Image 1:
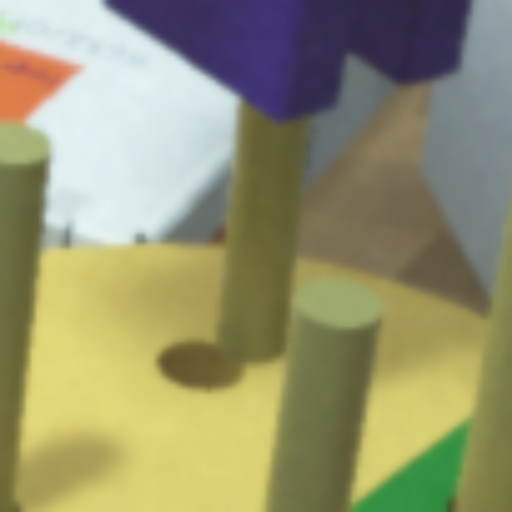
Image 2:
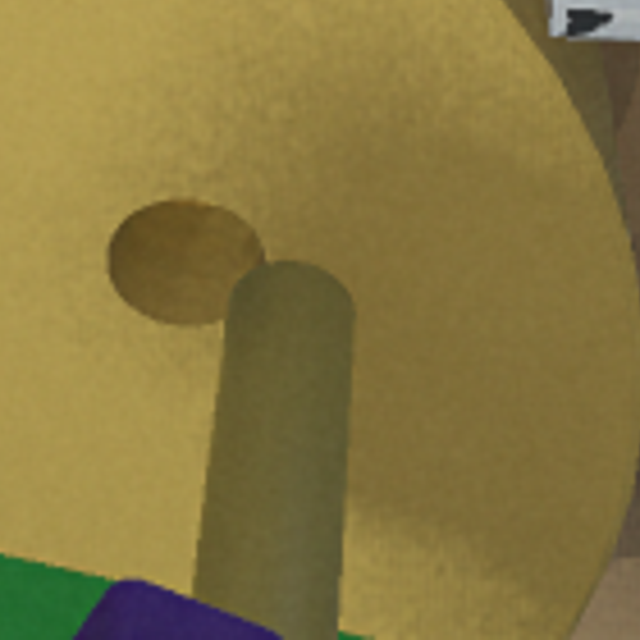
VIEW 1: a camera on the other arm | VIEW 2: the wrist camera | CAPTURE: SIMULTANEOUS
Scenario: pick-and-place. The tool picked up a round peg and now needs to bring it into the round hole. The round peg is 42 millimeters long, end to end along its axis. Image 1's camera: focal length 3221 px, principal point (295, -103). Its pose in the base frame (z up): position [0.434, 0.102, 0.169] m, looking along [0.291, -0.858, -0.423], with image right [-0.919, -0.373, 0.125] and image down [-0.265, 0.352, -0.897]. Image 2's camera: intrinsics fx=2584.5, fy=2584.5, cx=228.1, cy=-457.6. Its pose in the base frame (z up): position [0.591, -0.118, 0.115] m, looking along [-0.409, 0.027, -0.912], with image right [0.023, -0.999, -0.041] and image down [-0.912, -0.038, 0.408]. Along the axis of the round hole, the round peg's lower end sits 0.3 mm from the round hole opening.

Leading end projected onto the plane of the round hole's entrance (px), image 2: (291, 309)
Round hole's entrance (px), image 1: (201, 365)
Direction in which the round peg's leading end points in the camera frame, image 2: [0.08, -0.38, 0.92]
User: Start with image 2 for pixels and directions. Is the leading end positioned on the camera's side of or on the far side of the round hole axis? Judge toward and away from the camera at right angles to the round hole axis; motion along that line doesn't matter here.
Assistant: Far side
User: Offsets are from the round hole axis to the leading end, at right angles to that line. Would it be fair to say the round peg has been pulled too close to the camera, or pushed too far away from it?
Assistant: pushed
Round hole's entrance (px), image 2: (186, 263)
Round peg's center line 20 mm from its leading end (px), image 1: (270, 145)
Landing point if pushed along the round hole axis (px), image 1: (250, 346)
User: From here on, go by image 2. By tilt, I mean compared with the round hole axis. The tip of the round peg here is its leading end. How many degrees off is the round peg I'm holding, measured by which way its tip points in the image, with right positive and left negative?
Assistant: 2°
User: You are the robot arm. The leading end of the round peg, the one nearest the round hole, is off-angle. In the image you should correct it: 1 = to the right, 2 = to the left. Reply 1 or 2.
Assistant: 2
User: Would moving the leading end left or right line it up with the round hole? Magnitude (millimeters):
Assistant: Left, 5.1 mm
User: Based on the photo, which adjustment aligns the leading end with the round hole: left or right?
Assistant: Left
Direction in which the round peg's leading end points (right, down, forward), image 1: [-0.09, 0.89, 0.45]
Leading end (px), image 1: (251, 343)
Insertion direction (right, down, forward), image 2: [0.04, -0.41, 0.91]
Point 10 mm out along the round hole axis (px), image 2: (173, 414)
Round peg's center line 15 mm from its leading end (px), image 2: (270, 547)
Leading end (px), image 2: (291, 313)
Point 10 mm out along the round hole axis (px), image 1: (214, 266)
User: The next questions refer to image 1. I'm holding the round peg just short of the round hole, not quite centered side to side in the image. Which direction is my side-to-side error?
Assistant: Rightward.
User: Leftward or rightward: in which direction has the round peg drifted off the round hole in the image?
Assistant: Rightward
